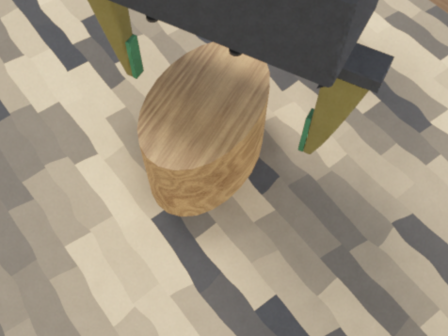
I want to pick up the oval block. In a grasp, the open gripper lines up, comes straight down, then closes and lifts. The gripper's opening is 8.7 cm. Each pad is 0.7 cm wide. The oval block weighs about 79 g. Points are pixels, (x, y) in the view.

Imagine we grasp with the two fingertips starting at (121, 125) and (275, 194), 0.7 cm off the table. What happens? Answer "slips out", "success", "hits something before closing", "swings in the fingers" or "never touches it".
success
